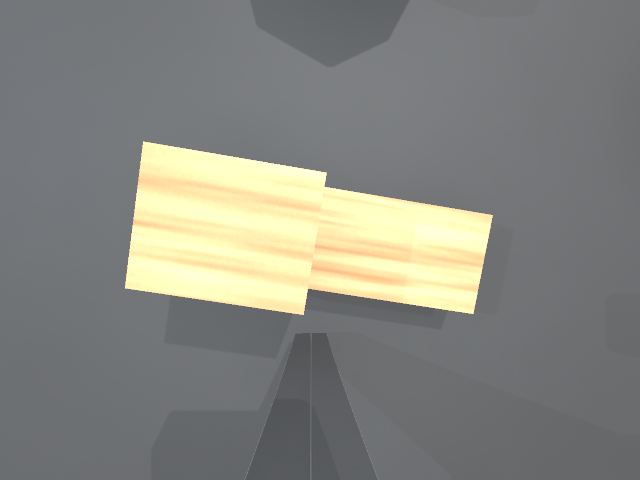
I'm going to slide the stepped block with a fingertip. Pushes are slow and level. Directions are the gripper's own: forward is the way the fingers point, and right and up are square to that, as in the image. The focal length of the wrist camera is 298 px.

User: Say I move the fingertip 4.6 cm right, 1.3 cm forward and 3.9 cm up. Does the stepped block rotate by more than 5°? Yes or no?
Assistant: Yes
